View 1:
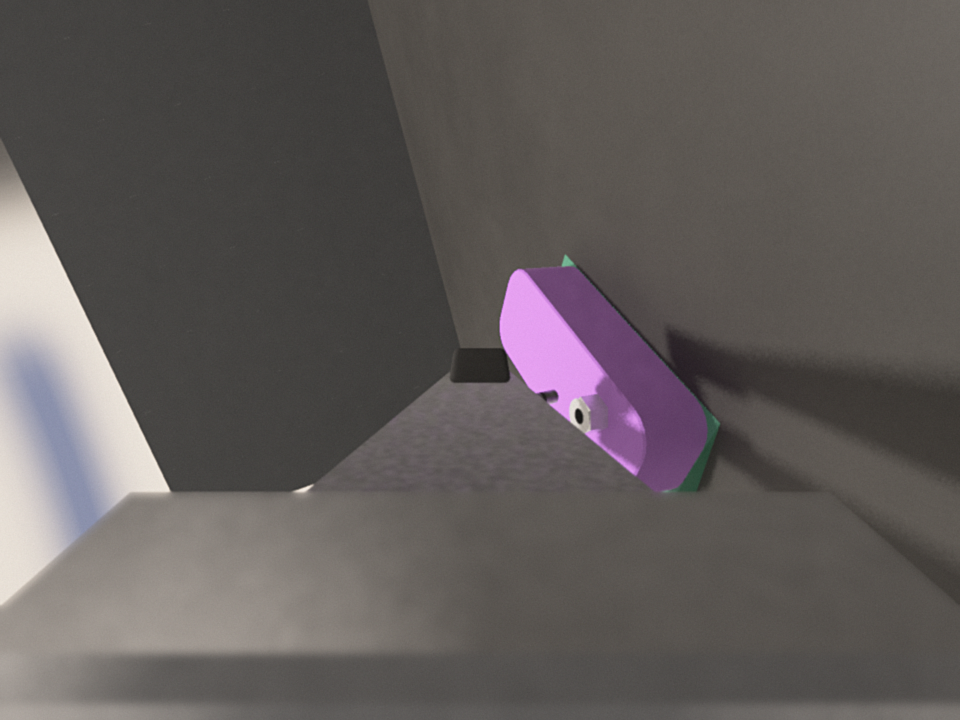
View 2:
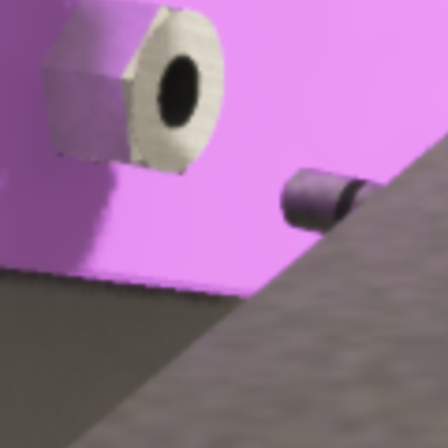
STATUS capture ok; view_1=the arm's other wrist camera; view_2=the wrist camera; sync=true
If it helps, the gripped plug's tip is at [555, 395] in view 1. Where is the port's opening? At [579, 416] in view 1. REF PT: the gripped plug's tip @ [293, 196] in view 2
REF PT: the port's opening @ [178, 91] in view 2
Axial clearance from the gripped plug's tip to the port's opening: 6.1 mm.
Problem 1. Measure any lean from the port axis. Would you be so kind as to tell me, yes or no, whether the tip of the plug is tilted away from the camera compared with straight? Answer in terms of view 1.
Yes
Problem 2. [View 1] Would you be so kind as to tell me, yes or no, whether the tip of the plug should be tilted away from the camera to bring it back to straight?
No
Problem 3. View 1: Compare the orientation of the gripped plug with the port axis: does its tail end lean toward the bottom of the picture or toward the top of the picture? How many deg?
Down, 3°
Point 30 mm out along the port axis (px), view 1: [472, 435]
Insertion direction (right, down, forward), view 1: [0.91, -0.12, 0.39]
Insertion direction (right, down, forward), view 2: [-0.91, -0.12, 0.39]
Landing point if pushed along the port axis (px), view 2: [201, 180]
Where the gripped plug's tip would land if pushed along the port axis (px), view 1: [576, 392]
